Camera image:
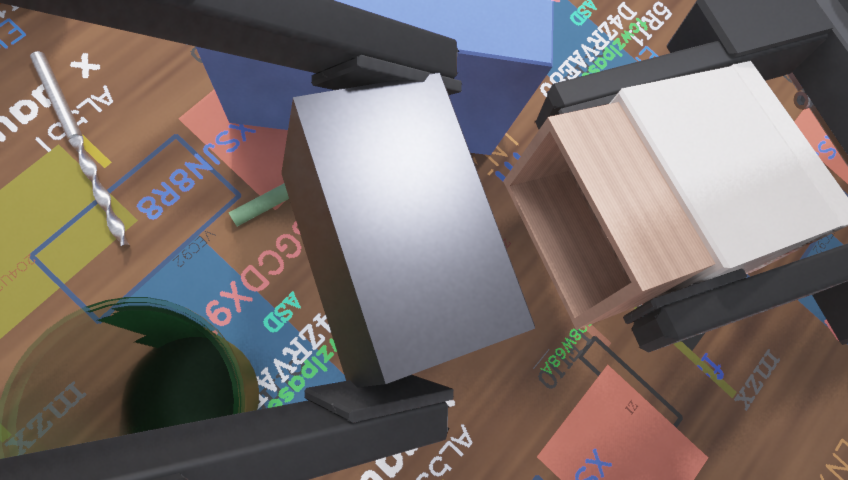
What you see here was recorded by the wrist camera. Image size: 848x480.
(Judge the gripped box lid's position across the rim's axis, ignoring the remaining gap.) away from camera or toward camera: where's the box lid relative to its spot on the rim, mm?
toward camera, 6.4 mm

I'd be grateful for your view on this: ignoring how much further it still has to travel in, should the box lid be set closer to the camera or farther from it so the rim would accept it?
farther

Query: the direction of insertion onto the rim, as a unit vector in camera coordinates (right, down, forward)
[0.90, -0.25, 0.36]

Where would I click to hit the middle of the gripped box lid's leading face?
[454, 223]

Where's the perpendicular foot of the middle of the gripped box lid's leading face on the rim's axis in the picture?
[450, 262]

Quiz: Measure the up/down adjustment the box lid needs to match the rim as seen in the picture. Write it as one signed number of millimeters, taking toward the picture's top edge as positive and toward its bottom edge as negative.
-6.2 mm

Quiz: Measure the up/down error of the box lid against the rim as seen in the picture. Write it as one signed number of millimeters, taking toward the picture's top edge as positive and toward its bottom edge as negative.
+6.2 mm

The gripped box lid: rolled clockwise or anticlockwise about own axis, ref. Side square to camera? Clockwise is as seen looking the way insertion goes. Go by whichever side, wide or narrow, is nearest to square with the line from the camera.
Anticlockwise

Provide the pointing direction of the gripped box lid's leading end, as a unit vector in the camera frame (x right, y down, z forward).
[0.90, -0.25, 0.36]

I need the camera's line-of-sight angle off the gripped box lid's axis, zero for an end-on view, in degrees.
66

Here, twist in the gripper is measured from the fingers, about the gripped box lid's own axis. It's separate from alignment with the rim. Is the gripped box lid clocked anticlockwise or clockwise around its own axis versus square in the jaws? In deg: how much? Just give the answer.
17 deg anticlockwise

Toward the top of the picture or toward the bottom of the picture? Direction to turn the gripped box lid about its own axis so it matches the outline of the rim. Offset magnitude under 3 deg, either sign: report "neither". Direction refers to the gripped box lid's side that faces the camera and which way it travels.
Up

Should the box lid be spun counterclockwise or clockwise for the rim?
Counterclockwise

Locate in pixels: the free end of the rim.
[562, 228]

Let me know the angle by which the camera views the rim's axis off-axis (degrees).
56

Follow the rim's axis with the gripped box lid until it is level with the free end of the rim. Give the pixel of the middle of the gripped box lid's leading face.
[573, 190]
